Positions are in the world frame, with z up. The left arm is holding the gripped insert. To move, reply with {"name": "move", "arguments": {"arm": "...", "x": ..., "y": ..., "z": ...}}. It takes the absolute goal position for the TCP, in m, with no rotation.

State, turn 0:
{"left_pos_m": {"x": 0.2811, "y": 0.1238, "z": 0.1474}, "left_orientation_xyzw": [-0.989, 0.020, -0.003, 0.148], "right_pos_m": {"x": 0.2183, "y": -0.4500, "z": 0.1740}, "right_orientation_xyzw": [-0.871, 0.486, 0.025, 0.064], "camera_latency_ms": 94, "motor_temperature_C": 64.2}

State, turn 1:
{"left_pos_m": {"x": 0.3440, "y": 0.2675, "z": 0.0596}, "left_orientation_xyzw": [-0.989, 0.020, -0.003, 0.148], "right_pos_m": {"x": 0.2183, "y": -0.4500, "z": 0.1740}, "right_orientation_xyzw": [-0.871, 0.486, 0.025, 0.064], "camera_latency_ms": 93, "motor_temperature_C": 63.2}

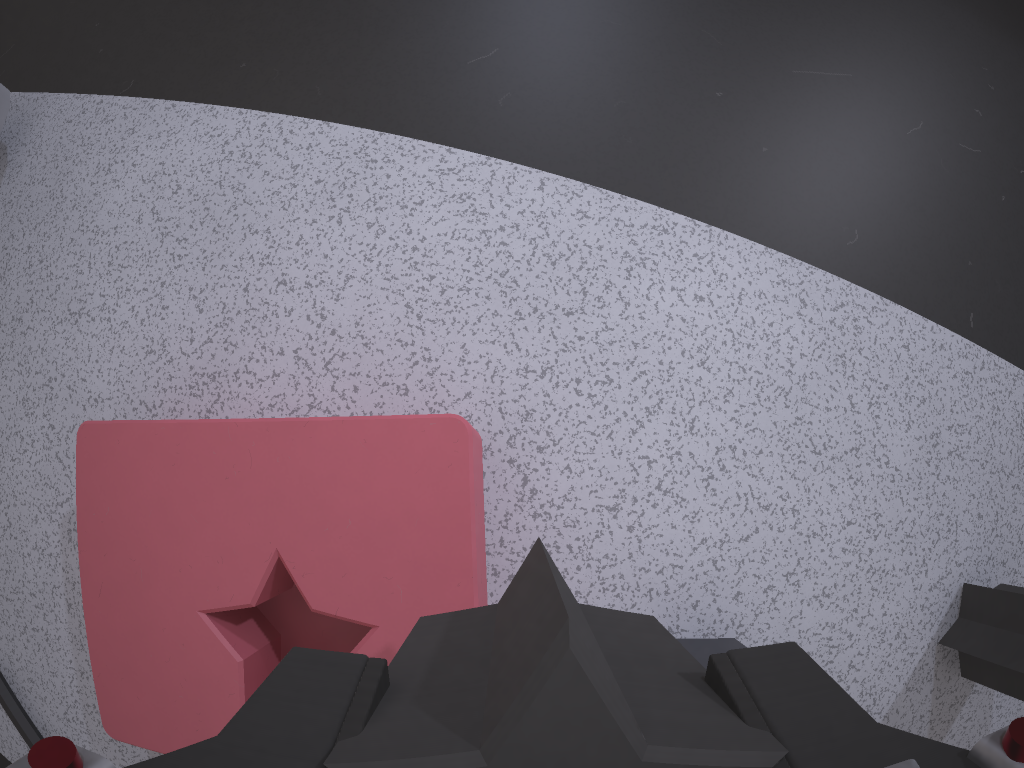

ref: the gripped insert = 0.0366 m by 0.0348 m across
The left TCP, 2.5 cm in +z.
{"name": "move", "arguments": {"arm": "left", "x": 0.3440, "y": 0.2675, "z": 0.0846}}
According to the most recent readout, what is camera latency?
93 ms
